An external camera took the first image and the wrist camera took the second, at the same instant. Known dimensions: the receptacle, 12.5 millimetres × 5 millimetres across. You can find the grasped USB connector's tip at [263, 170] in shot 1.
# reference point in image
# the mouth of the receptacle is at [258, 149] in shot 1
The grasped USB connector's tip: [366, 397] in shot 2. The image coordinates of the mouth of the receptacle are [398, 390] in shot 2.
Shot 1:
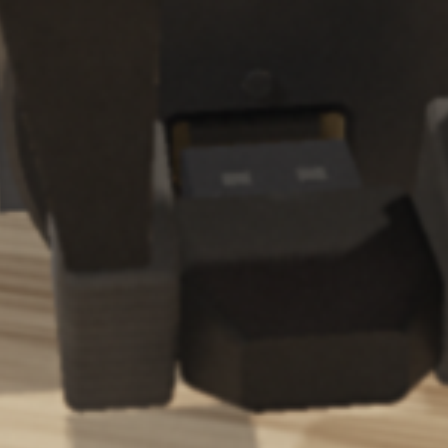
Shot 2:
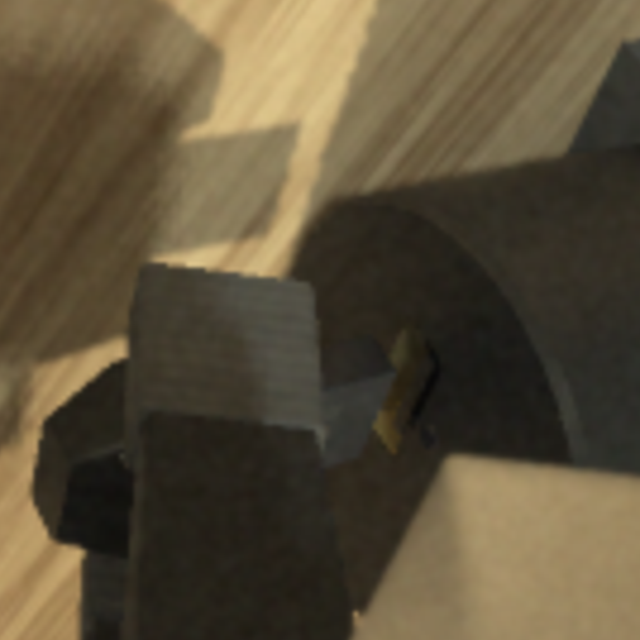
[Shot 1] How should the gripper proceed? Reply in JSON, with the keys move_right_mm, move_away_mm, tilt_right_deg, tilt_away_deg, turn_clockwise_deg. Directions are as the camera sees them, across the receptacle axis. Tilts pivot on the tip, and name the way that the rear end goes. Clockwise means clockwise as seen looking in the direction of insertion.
{"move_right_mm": 0.0, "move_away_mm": -0.1, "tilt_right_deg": 0, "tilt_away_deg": 0, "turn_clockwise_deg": 0}
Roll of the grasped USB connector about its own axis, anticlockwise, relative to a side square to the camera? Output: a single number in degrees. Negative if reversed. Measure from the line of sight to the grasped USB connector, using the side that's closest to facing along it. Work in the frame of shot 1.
-15
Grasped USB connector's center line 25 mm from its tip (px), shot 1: [314, 337]
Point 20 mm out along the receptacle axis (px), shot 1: [295, 277]
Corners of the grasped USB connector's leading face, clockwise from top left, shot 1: [180, 147], [346, 136], [345, 193], [181, 203]
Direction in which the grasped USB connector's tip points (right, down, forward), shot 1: [-0.08, -0.43, 0.90]
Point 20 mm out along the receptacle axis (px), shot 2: [196, 442]
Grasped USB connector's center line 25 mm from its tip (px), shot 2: [103, 467]
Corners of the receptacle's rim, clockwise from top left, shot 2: [405, 321], [436, 364], [392, 455], [364, 413]
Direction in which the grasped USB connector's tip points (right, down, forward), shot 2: [0.90, -0.20, 0.40]
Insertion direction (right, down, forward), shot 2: [0.90, -0.19, 0.40]
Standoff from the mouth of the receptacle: 3.3 mm
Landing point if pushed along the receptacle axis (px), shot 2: [398, 388]
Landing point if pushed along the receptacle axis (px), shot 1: [257, 150]
